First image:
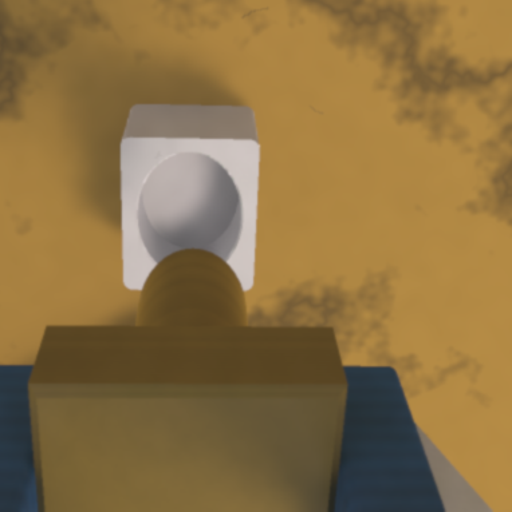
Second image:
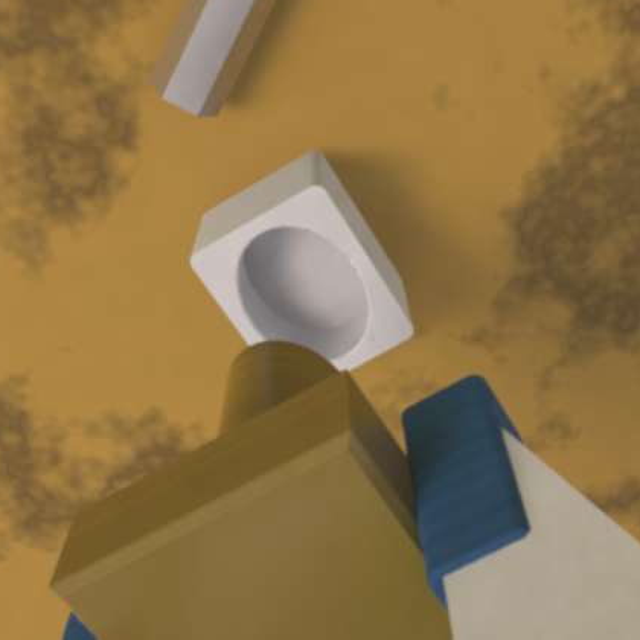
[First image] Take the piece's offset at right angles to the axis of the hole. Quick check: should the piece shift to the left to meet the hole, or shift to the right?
It should shift to the left.
